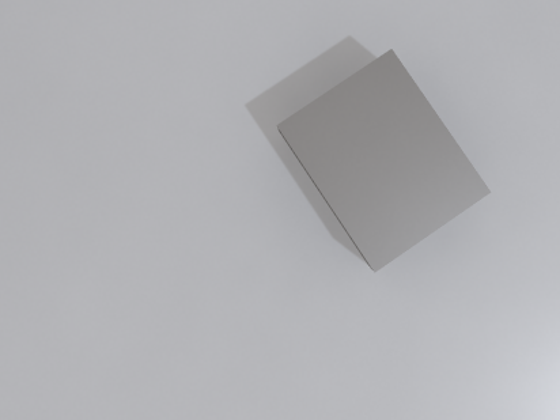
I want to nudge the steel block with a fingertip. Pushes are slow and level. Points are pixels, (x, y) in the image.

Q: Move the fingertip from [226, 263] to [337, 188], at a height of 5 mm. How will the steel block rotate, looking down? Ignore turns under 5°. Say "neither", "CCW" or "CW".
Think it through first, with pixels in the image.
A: In the image, it goes mostly right.
The center of mass is at [379, 160].
The push's line passes through the center of mass.
Pushing right, through the center of mass, slides it with almost no turn.
Answer: neither
